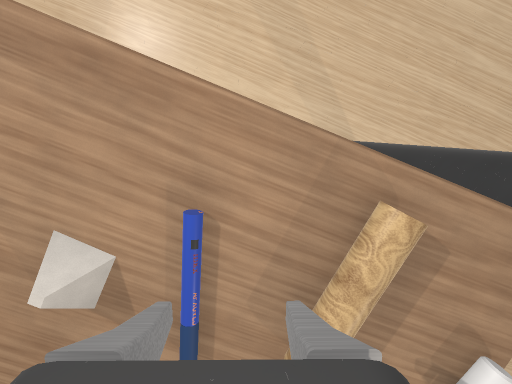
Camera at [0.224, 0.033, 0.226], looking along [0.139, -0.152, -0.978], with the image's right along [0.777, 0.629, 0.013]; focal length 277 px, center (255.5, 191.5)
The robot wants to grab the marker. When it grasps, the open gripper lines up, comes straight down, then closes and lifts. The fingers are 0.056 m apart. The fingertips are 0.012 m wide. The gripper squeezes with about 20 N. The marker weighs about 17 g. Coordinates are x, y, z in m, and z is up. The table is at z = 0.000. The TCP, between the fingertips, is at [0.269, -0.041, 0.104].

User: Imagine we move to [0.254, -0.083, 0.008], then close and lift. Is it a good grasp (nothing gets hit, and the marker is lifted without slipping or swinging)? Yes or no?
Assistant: Yes

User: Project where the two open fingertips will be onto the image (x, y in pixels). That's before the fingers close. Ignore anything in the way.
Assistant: [160, 265] and [226, 265]

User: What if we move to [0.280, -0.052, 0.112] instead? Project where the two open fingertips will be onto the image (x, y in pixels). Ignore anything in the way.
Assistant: [172, 349] and [289, 348]

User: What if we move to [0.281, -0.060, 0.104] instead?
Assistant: [168, 350] and [278, 350]

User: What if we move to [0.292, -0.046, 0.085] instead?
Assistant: [208, 320] and [306, 319]

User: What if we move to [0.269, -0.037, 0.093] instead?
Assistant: [182, 293] and [288, 293]

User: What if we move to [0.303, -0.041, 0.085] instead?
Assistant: [229, 324] and [327, 323]

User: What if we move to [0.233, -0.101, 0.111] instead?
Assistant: [34, 365] and [151, 364]

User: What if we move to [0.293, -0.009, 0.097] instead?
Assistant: [250, 285] and [360, 284]

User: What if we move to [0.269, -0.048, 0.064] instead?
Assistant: [183, 280] and [271, 279]
